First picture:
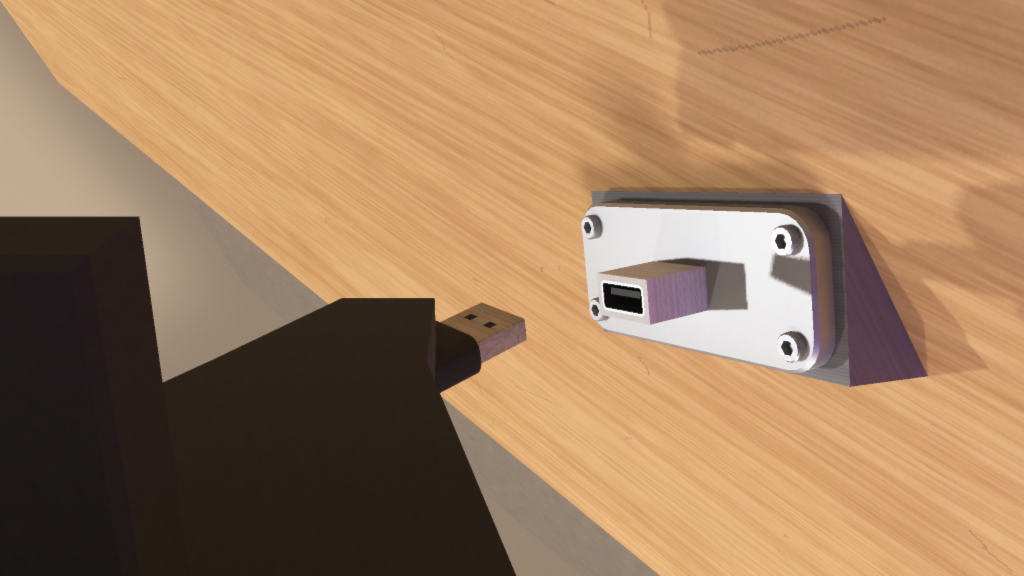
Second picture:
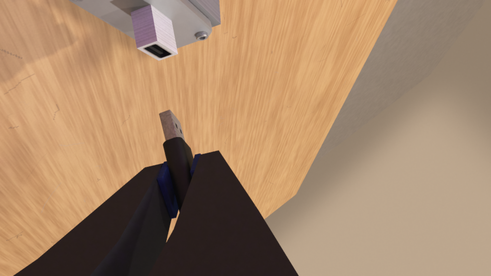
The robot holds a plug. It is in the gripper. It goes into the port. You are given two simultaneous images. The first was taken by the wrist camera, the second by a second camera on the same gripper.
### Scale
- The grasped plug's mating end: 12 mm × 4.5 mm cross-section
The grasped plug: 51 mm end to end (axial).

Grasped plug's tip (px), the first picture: (504, 320)
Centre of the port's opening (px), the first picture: (622, 298)
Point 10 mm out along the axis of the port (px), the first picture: (581, 307)
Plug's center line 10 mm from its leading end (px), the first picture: (463, 340)
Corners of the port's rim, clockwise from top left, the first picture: (602, 282), (641, 288), (643, 314), (604, 307)
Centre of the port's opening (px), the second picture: (158, 51)
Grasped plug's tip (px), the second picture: (169, 117)
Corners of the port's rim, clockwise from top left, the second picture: (143, 48), (155, 43), (171, 54), (160, 58)
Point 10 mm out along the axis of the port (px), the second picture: (162, 75)
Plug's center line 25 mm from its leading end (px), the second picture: (185, 177)
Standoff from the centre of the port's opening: 26.7 mm
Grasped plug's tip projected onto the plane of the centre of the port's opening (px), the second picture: (157, 52)
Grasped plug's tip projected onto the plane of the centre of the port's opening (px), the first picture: (619, 294)
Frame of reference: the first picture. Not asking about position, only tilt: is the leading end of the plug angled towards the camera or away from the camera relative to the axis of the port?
Away
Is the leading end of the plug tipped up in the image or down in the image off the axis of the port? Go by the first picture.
Up
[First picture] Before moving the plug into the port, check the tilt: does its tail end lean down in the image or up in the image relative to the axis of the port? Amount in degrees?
Down, 11.1°
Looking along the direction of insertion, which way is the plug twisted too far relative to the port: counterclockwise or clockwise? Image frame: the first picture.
clockwise
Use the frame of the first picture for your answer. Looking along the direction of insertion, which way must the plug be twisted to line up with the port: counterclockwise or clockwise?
counterclockwise
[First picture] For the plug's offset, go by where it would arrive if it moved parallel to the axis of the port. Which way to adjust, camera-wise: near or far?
Near.
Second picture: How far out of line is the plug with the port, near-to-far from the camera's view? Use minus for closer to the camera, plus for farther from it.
+1.1 mm
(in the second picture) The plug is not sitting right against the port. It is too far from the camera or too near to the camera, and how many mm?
Too far from the camera, by 1.1 mm.
